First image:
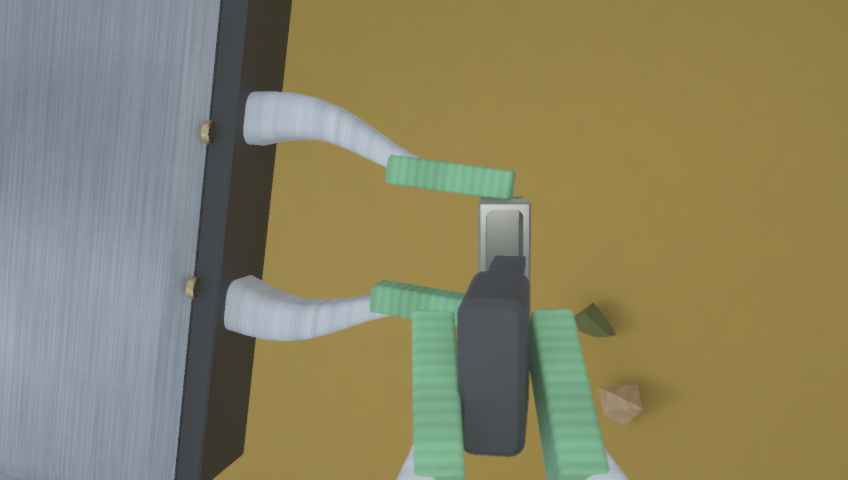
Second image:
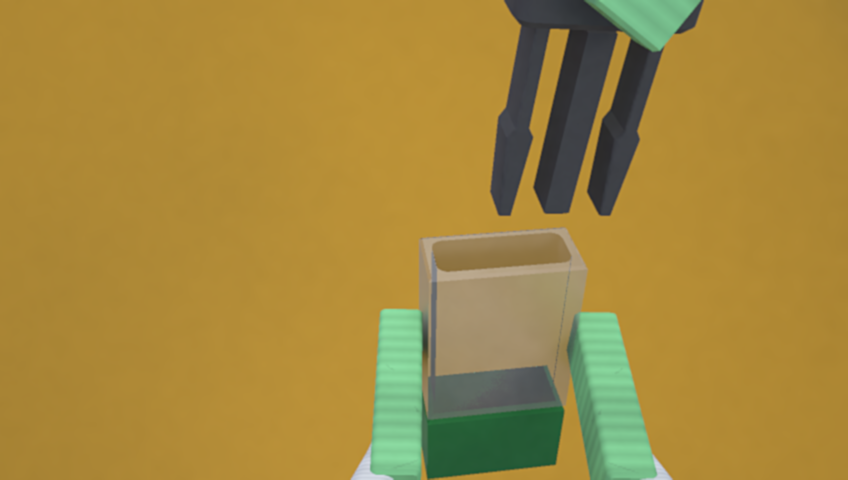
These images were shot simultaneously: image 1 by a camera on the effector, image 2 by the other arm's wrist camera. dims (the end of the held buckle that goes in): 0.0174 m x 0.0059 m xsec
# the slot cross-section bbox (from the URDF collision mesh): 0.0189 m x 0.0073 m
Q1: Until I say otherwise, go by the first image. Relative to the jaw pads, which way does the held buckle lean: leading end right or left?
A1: Right
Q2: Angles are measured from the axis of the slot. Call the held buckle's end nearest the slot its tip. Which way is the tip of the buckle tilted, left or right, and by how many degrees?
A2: Right, 4.5 degrees
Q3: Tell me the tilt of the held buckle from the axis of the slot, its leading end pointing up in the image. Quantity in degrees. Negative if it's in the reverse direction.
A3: 4.8
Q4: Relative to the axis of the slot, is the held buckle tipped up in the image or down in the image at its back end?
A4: Down
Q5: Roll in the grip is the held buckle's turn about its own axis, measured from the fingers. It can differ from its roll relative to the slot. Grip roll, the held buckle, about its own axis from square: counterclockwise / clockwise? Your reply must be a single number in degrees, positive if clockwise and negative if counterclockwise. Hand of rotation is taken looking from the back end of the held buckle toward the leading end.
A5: -0.8
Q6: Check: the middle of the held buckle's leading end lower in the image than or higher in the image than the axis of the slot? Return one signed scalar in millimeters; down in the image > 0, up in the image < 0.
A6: 6.5
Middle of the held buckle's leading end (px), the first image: (510, 296)
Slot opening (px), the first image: (504, 258)
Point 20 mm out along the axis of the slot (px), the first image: (506, 271)
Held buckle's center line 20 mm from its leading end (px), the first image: (503, 327)
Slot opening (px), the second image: (501, 251)
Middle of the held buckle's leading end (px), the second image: (549, 203)
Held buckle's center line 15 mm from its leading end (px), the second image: (574, 104)
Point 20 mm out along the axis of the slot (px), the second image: (511, 119)
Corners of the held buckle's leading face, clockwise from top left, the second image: (489, 190), (597, 190), (611, 215), (498, 216)
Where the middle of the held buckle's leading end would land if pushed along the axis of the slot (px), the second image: (545, 244)
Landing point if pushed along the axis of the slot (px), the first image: (509, 291)
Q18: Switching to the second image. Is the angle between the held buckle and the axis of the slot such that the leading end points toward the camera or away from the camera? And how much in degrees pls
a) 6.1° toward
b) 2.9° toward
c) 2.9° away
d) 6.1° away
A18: c
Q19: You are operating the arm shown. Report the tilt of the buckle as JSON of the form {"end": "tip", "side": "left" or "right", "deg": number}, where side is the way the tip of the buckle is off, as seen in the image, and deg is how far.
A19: {"end": "tip", "side": "left", "deg": 5.9}
